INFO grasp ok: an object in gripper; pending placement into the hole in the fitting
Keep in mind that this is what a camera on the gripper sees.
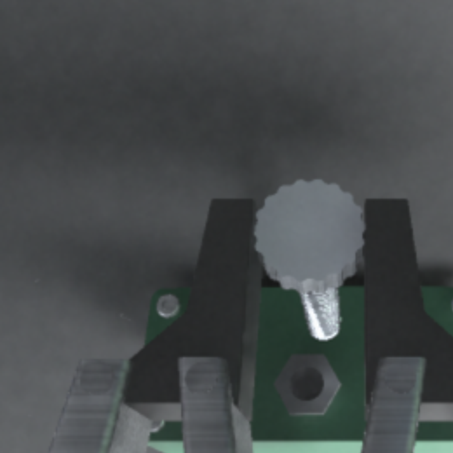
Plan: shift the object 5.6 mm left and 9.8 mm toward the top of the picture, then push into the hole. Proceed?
Not yet. That move goes the wrong way. Move the object 5.6 mm left and 9.8 mm toward the bottom of the picture. Then guide it straight in.
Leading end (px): (324, 323)
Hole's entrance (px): (306, 383)
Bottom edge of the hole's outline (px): (306, 400)
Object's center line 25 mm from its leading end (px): (318, 289)
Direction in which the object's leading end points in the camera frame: [0.00, 0.46, 0.89]
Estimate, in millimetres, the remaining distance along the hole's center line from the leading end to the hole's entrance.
Unclear from nearly end-on: roughly 12 to 31 mm. A look from the side would help.
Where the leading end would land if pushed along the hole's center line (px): (328, 346)
